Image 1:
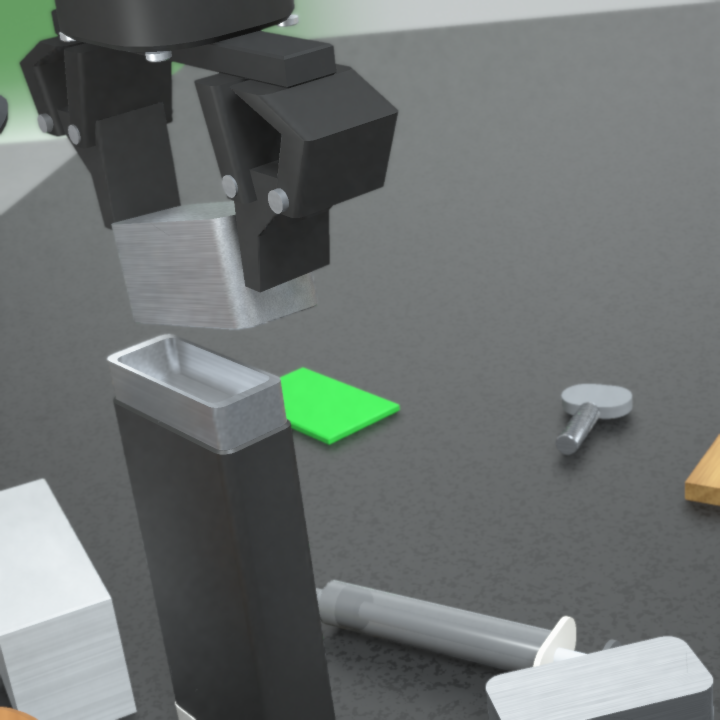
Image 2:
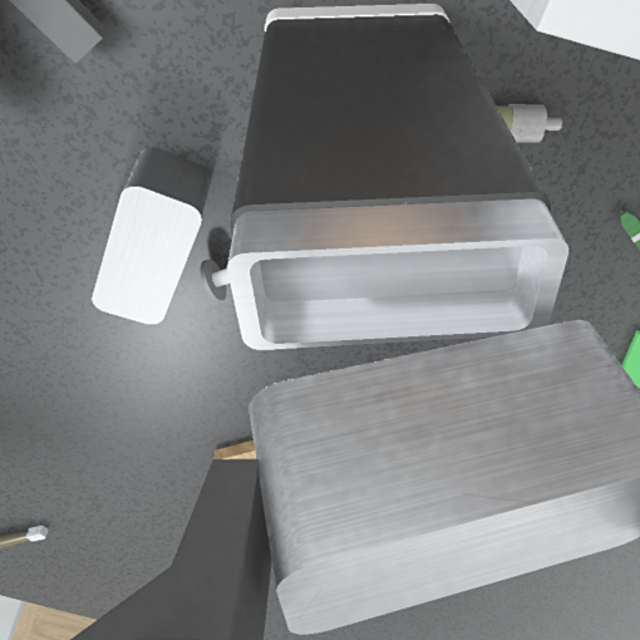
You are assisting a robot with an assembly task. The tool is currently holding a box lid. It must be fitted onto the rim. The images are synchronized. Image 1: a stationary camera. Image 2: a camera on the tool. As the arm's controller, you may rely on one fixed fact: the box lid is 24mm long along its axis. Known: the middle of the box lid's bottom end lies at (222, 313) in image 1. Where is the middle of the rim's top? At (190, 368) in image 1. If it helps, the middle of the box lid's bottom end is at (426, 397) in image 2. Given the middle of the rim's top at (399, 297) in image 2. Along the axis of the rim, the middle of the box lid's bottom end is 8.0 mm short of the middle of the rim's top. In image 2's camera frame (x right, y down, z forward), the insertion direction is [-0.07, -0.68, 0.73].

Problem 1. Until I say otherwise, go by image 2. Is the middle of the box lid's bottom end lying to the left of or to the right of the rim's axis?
right

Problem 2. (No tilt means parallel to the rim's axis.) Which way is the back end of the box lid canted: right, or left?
It's canted right.

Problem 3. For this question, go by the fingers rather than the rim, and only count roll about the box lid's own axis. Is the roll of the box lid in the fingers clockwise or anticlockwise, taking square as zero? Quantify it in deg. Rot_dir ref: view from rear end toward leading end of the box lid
0°

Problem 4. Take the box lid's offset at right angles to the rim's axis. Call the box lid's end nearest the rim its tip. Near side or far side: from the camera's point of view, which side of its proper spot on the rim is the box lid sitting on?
Far side

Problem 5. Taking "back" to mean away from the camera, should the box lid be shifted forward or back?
forward

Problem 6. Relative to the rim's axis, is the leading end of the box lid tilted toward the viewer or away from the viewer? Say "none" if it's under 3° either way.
toward

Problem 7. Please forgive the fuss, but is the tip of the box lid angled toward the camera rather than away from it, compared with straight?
Yes
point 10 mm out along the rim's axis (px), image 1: (183, 326)
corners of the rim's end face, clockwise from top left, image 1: (103, 358), (168, 332), (285, 379), (216, 410)
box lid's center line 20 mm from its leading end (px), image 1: (203, 226)
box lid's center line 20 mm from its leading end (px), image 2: (479, 525)
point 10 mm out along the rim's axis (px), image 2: (407, 348)
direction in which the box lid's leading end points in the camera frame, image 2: [-0.26, -0.70, 0.67]
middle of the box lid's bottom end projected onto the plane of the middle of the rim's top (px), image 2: (419, 357)
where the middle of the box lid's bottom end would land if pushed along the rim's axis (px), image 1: (228, 345)
